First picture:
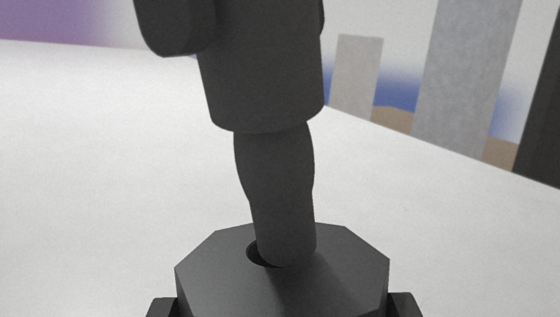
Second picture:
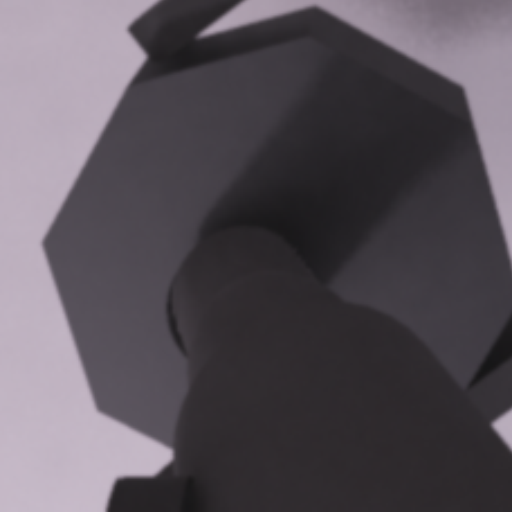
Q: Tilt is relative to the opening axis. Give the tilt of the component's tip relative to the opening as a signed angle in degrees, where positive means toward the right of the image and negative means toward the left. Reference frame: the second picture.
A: -13.4°
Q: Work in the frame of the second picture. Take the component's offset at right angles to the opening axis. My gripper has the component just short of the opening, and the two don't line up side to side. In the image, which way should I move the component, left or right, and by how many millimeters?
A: Right, 1 mm
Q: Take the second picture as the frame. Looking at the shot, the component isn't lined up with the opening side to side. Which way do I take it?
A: Right
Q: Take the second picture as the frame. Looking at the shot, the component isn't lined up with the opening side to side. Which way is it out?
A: Left
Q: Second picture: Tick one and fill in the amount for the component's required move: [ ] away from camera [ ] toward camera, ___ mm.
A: Away from camera, 3 mm
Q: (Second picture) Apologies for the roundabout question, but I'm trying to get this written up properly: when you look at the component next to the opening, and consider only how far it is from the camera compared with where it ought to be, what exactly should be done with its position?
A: Move it farther from the camera
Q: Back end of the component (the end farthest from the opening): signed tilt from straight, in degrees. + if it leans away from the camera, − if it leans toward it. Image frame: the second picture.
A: -7.1°
